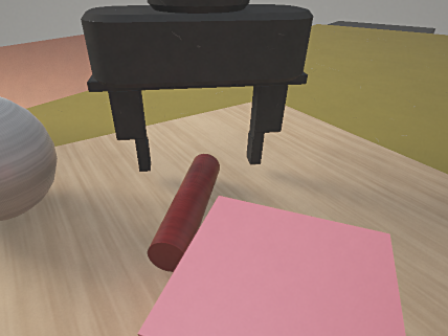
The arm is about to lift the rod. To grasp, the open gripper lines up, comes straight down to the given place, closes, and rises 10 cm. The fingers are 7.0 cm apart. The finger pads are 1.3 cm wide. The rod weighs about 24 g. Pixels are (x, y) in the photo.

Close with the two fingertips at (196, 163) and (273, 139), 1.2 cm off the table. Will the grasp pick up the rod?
No.
